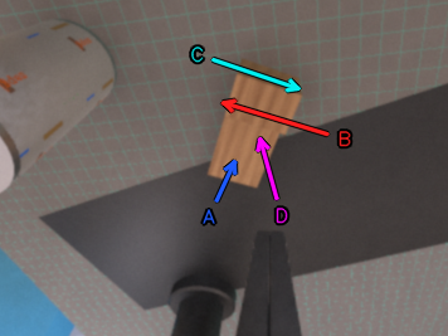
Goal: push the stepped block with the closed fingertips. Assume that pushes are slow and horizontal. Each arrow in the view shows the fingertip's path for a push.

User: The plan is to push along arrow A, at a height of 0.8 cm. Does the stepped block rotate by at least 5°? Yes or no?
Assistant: No
